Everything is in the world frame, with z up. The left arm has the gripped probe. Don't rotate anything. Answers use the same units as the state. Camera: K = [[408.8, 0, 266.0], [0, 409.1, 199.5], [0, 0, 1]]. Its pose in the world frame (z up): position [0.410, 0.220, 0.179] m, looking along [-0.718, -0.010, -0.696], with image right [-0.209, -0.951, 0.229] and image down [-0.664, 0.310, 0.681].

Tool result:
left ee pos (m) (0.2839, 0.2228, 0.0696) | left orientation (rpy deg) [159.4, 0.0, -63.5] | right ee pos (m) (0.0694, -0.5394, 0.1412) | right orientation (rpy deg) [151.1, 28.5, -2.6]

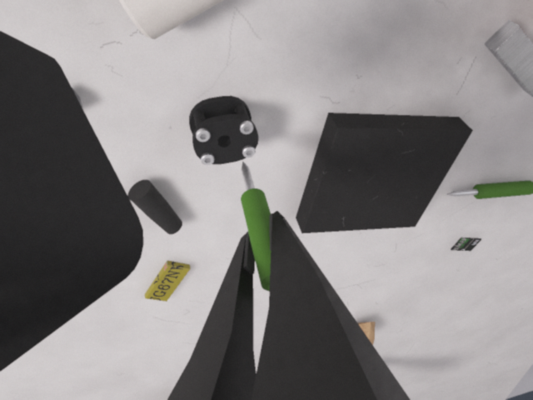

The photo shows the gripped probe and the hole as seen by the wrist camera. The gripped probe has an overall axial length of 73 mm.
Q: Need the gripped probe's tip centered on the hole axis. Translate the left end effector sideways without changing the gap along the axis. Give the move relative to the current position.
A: (0.0103, 0.0054, 0.0000)
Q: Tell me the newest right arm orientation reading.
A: [151.1, 28.5, -2.6]
